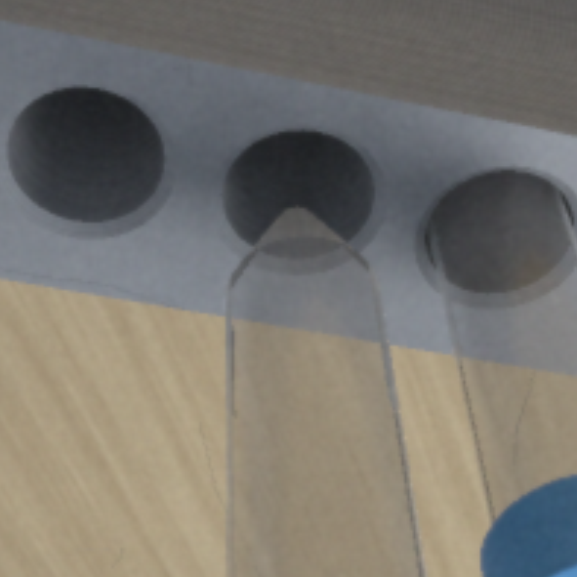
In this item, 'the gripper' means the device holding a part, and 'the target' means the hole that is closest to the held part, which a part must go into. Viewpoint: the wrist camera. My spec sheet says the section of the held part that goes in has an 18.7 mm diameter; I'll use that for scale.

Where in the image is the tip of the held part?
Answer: (296, 222)

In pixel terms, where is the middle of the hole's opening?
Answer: (298, 203)

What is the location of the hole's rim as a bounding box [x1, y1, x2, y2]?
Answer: [222, 136, 375, 265]

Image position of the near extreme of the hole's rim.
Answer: (293, 136)

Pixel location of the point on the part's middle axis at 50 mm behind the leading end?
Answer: (320, 501)

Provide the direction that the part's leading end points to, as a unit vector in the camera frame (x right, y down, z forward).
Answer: [-0.04, -0.61, 0.79]

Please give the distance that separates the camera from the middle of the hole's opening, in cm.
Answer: 17.6 cm

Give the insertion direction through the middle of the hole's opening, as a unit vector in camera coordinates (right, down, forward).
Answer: [-0.04, -0.61, 0.79]

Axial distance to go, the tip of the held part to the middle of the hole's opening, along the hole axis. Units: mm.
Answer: 2 mm

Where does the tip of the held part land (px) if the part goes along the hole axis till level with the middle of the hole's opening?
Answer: (295, 211)

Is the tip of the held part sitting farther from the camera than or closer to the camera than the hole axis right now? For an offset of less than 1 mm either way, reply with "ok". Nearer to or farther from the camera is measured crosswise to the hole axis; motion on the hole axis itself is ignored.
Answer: farther

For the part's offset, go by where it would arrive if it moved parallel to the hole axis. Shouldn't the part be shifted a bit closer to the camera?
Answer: Yes

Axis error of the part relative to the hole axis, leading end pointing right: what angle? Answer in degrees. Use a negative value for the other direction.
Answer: 0

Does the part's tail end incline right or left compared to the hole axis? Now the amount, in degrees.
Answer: 0 deg

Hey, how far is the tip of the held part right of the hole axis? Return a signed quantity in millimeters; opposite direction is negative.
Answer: -1
